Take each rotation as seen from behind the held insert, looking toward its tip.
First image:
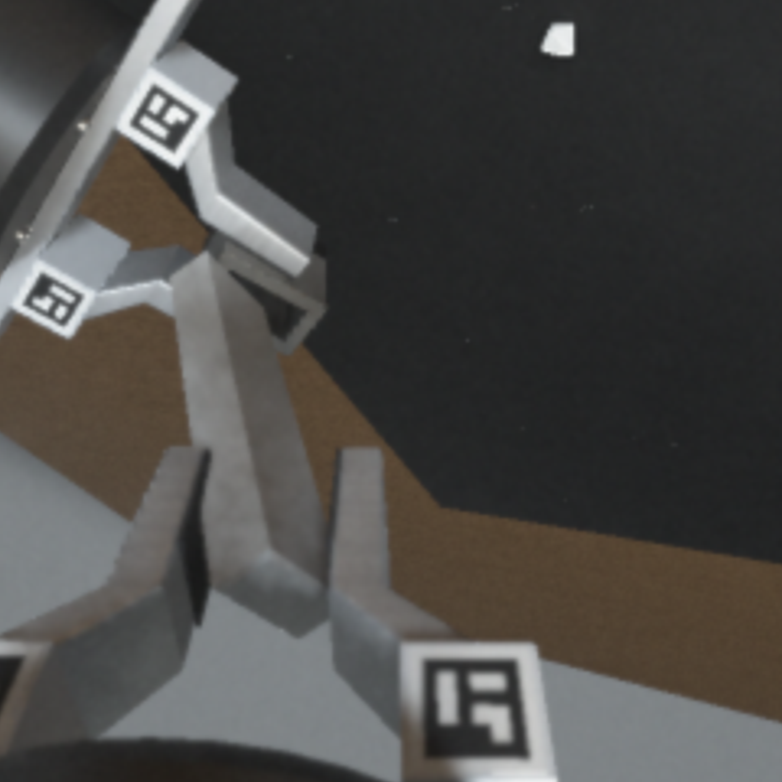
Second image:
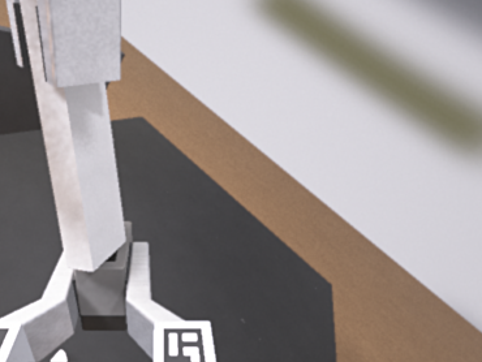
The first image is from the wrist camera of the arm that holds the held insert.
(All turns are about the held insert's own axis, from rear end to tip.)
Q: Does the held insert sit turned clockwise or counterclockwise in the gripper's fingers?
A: Counterclockwise
